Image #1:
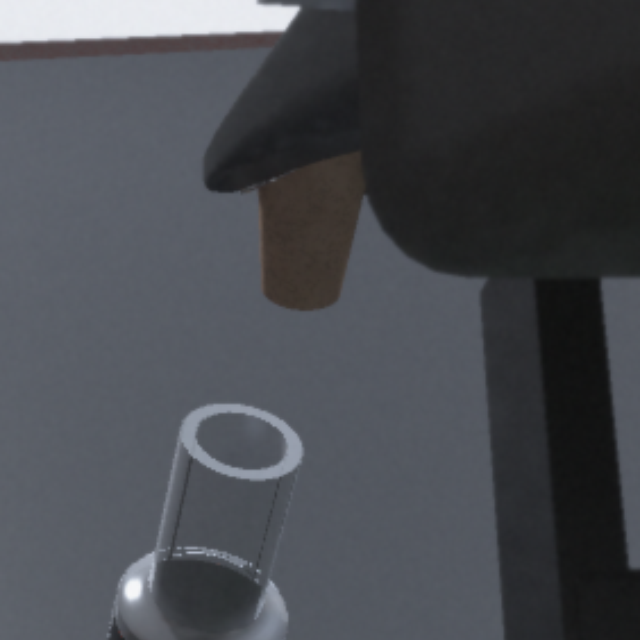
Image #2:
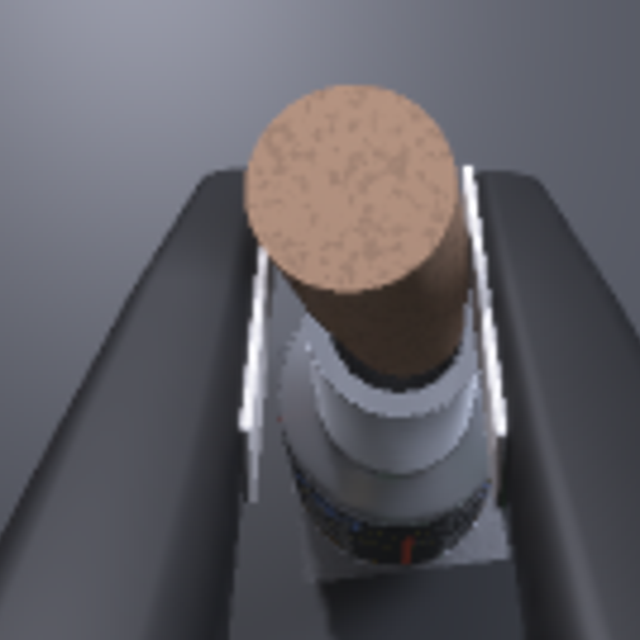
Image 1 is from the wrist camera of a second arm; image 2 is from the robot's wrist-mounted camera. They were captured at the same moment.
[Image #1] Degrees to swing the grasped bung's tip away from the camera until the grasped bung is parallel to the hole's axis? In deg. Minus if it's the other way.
-3
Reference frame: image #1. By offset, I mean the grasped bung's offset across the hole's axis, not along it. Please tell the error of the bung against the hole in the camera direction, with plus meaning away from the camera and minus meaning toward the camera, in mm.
-7.6 mm
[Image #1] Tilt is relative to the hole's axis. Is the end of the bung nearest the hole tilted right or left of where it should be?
right
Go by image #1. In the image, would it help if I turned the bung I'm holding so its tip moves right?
No
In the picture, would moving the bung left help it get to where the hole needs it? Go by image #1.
Yes
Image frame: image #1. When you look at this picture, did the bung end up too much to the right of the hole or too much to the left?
right
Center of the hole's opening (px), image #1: [241, 440]
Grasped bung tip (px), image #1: [301, 289]
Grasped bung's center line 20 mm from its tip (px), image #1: [312, 174]
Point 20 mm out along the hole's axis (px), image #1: [264, 344]
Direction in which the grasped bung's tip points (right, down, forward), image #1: [-0.03, 0.82, 0.57]
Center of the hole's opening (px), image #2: [396, 320]
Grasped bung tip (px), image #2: [401, 309]
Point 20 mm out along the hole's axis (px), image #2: [398, 271]
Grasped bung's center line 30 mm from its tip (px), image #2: [357, 203]
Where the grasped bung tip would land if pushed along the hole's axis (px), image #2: [397, 394]
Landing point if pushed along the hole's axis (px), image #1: [256, 470]
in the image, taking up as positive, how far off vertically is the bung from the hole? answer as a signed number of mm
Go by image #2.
-8.4 mm
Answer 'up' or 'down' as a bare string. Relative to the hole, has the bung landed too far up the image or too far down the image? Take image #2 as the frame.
down
